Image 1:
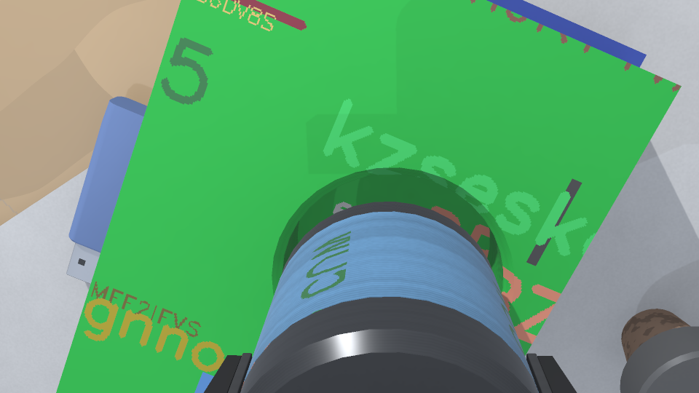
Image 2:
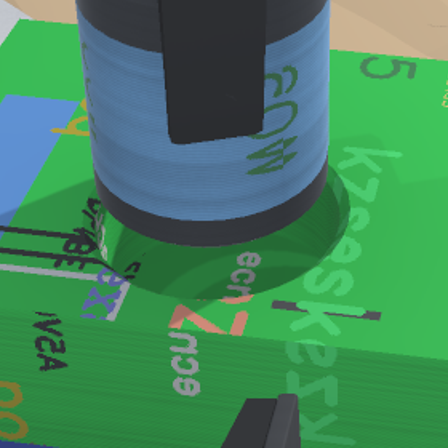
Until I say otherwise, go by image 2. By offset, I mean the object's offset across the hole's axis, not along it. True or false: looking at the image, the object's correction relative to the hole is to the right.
True

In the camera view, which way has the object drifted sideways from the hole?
To the left

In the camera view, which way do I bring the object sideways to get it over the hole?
To the right

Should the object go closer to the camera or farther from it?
Closer

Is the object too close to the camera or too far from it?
Too far
